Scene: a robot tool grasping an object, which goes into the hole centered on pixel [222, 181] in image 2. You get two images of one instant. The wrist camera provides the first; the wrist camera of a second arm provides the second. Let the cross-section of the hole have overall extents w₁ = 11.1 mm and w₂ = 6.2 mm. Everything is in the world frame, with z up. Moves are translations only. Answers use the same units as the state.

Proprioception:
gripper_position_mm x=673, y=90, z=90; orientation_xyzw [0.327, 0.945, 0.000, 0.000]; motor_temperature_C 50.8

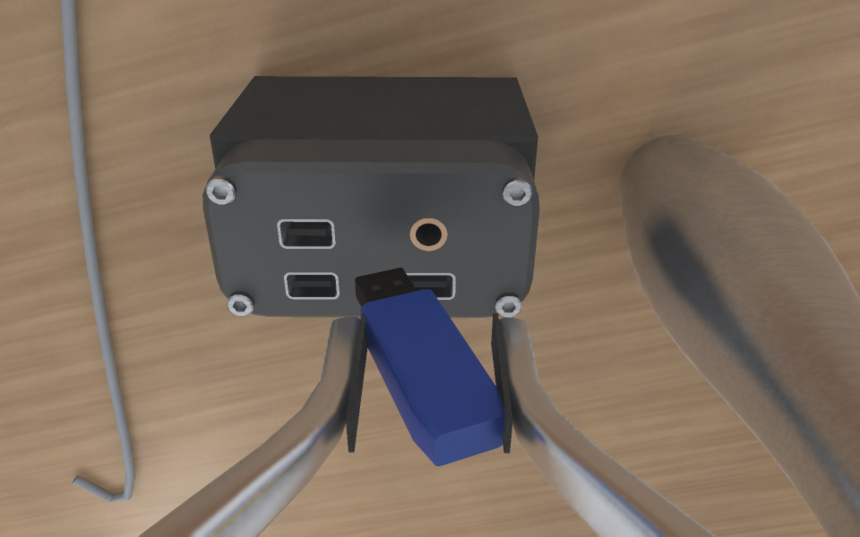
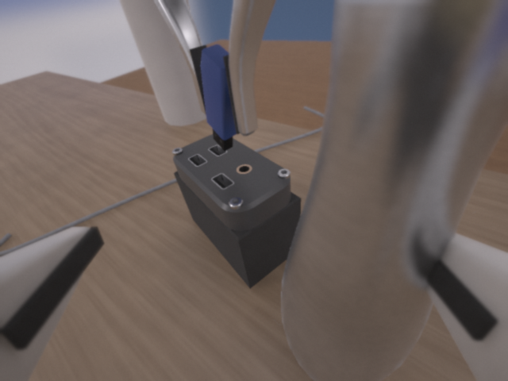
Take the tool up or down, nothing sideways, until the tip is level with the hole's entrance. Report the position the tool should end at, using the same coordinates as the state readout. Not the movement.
x=673, y=90, z=77
